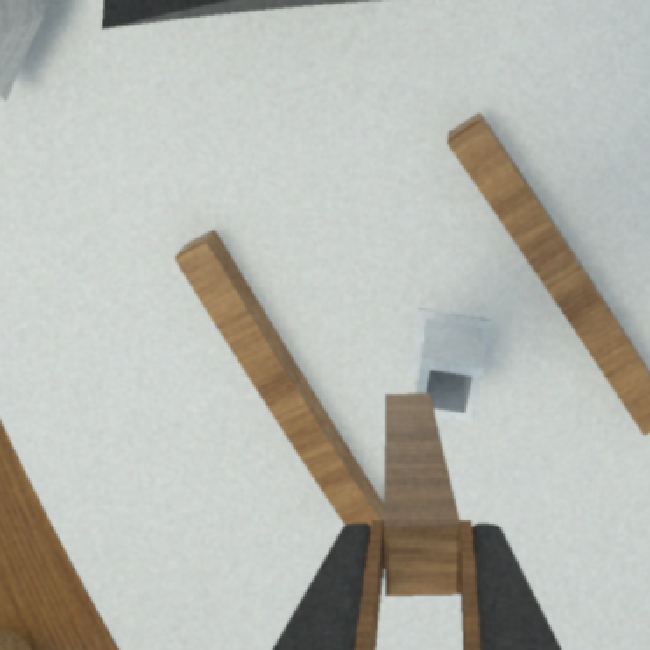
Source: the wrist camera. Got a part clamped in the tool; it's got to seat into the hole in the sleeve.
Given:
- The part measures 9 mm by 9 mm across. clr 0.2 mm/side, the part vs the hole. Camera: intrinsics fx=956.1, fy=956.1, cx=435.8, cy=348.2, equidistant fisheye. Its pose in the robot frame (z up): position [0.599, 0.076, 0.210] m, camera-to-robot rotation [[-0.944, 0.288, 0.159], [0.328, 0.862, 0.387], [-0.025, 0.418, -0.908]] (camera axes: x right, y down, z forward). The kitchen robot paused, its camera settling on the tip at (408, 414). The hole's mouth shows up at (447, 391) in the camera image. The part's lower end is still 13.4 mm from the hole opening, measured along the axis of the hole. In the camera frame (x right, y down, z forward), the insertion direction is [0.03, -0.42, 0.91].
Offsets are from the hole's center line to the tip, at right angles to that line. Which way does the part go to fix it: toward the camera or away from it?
Away from the camera, 1.0 mm.
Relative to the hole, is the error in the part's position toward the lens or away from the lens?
Toward the lens
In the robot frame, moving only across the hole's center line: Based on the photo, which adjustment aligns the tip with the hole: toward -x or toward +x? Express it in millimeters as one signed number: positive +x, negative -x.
-7.1
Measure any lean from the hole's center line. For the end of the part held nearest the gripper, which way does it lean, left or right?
right
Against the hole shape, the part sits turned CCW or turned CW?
CCW
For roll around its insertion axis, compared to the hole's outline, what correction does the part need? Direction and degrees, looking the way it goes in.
Clockwise 9°
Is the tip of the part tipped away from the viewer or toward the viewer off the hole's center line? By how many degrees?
Away, 17 degrees
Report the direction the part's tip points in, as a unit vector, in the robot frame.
[0.17, 0.25, -0.95]
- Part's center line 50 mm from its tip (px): (414, 478)
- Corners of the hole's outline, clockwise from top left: (430, 369), (472, 376), (465, 413), (423, 407)
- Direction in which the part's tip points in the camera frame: [-0.05, -0.13, 0.99]
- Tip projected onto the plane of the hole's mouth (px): (411, 385)
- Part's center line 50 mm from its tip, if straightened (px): (392, 562)
